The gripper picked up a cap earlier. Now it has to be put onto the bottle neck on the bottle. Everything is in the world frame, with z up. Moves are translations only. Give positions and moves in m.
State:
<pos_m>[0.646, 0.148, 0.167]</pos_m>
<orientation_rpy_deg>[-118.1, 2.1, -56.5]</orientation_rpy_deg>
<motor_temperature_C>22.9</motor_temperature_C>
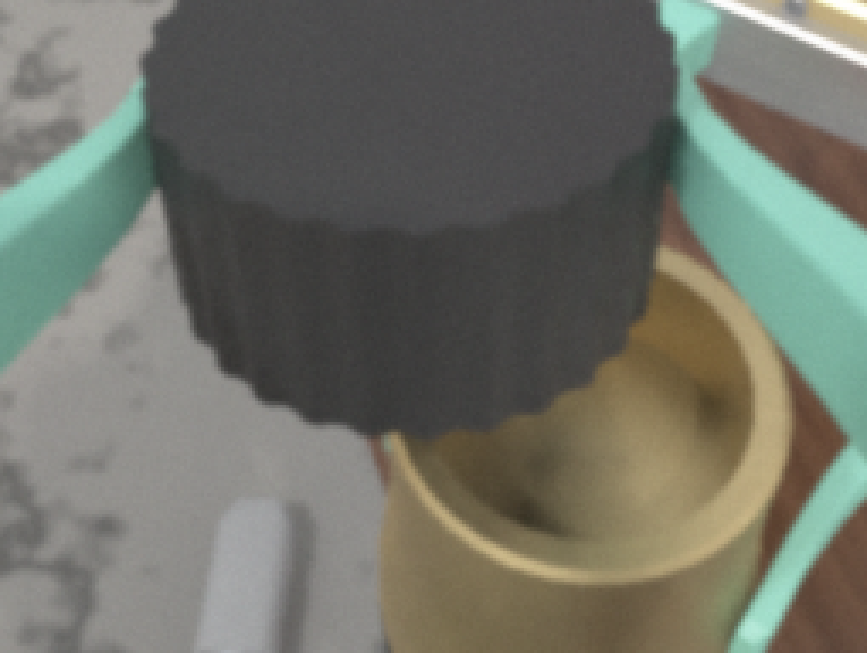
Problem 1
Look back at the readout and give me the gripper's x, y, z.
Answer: [0.646, 0.148, 0.167]

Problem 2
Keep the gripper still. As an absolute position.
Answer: [0.646, 0.148, 0.167]
